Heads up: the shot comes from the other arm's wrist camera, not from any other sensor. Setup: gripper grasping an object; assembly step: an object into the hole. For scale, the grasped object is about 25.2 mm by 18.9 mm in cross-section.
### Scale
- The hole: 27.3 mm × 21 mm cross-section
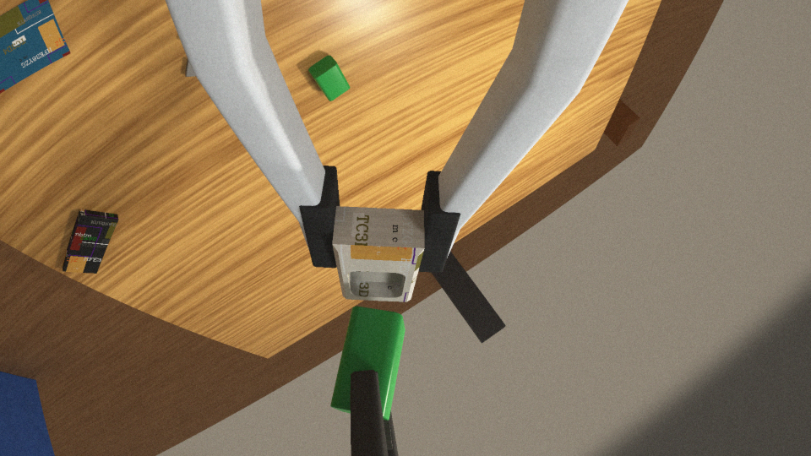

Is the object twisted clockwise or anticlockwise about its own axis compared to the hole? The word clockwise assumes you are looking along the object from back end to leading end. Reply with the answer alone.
Anticlockwise
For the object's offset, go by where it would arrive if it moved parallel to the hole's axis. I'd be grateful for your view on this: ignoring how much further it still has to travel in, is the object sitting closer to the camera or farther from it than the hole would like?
farther
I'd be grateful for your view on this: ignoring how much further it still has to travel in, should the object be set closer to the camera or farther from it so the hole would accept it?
closer
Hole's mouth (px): x=376, y=285
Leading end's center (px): x=380, y=319
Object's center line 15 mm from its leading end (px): x=372, y=356
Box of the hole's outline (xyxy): [346, 270, 406, 298]
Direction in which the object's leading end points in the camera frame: [0.17, -0.86, 0.49]
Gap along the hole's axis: 11.6 mm
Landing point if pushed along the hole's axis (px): x=381, y=291
